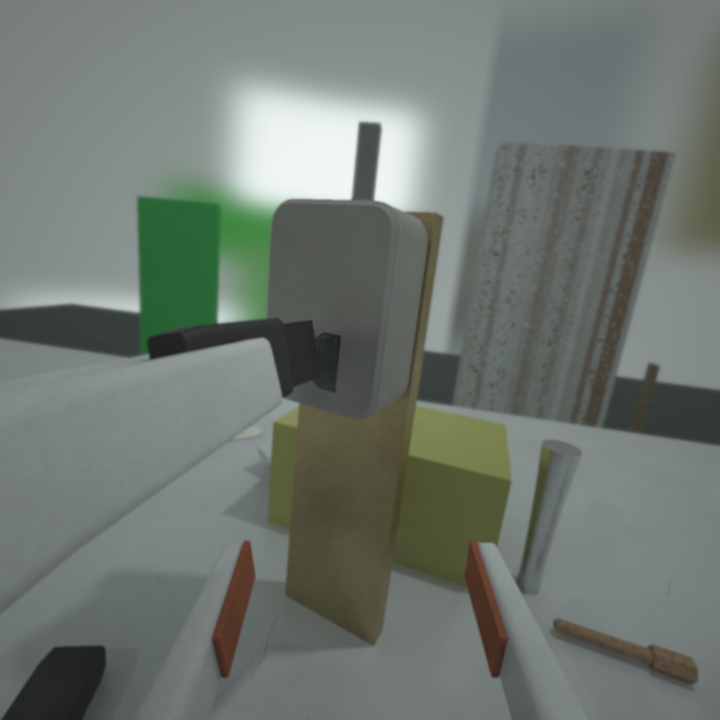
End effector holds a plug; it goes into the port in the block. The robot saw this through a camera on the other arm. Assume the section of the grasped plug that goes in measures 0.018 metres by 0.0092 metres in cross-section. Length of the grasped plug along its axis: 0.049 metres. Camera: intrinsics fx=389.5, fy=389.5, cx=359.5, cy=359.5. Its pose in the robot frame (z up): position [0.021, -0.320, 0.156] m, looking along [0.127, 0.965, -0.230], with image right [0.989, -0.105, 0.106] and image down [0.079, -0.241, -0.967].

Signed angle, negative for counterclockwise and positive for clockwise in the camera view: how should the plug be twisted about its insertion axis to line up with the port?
16°
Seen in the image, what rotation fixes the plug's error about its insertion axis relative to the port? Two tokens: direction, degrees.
clockwise 16
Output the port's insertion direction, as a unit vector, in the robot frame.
[0.56, 0.83, 0.00]
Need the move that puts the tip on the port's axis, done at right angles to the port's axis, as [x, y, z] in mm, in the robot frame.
[1.5, -1.0, -5.0]
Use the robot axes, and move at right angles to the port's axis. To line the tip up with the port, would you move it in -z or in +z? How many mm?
-z, 5.0 mm
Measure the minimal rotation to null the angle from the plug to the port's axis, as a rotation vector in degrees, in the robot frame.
[0, 0, -2]
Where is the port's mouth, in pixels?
[324, 361]
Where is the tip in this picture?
[304, 349]
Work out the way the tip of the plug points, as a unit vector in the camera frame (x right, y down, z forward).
[0.43, -0.15, 0.89]
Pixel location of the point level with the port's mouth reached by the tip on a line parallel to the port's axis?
[321, 346]
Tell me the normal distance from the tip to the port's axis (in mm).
5.3 mm
